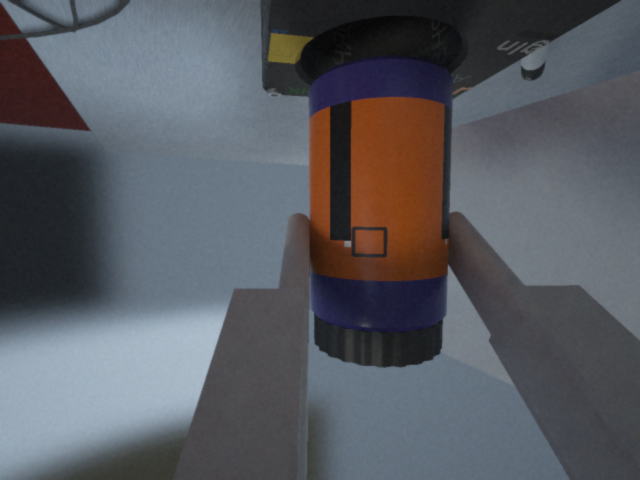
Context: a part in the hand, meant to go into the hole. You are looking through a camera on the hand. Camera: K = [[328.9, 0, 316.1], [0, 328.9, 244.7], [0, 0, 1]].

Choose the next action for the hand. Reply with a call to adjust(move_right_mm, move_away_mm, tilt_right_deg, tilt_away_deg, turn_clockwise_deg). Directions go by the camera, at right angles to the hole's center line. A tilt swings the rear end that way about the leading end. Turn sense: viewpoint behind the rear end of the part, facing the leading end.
adjust(-0.3, 0.2, 0, 0, 0)
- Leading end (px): [378, 86]
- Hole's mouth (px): [377, 66]
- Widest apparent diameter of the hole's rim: 163 px
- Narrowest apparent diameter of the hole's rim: 73 px
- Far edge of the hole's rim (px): [377, 94]
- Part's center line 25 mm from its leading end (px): [377, 153]
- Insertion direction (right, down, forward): [-0.01, -1.00, -0.08]
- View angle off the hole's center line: 67°
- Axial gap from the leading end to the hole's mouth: 7.8 mm
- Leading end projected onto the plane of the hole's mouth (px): [378, 65]
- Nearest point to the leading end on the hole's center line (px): [377, 87]
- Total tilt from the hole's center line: 0°
